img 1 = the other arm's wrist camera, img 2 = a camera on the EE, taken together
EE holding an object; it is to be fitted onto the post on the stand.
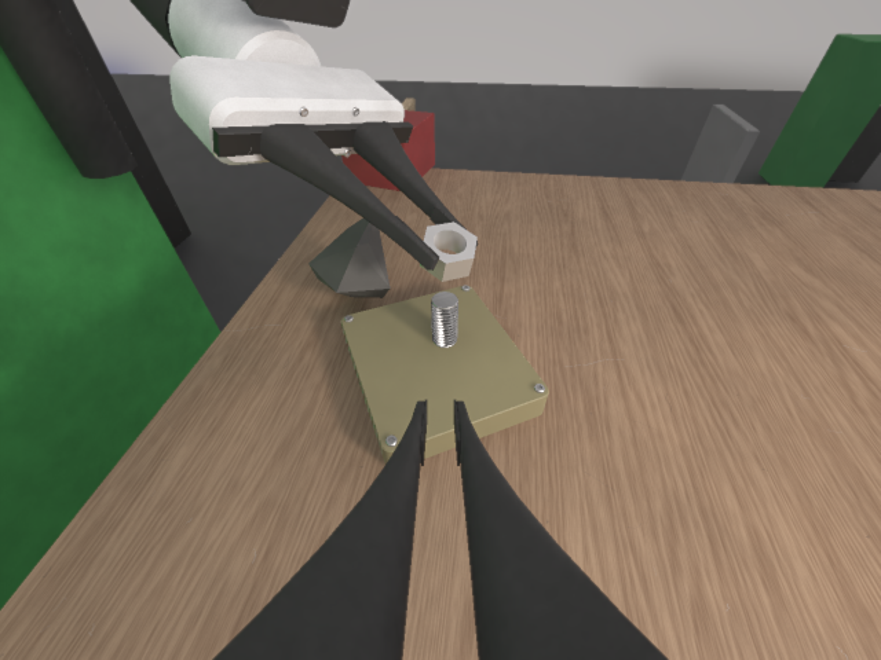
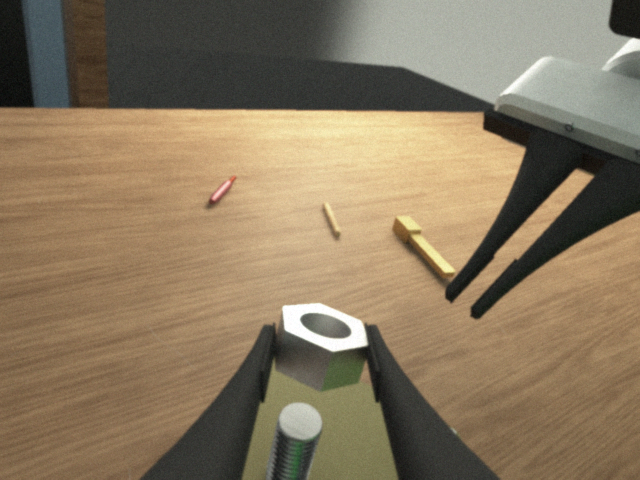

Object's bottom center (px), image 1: [446, 261]
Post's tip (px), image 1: [444, 299]
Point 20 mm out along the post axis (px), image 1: [444, 270]
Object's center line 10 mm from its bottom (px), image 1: [449, 247]
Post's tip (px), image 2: [300, 420]
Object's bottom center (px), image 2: [314, 363]
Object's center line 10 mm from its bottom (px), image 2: [322, 335]
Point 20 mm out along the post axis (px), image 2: [311, 379]
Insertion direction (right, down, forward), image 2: [-0.19, 0.84, 0.50]
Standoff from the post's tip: 26.2 mm
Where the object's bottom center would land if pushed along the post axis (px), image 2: [300, 418]
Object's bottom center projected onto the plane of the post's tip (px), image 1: [446, 299]
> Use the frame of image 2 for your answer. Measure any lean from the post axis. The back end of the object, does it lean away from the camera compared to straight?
Yes
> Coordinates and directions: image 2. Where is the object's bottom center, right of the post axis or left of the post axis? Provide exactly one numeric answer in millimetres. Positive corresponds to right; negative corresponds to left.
-0.4
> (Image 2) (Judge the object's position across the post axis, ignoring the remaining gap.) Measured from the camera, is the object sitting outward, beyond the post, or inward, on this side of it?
Outward
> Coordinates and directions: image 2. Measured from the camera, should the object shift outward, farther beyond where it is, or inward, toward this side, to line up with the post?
Inward
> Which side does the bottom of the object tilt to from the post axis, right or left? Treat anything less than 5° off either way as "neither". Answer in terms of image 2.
neither
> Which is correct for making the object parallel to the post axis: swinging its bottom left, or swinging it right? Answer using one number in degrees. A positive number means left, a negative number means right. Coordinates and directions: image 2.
-1.4
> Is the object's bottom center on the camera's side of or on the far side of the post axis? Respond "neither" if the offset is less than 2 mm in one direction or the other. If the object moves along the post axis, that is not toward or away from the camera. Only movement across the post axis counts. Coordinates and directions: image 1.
neither
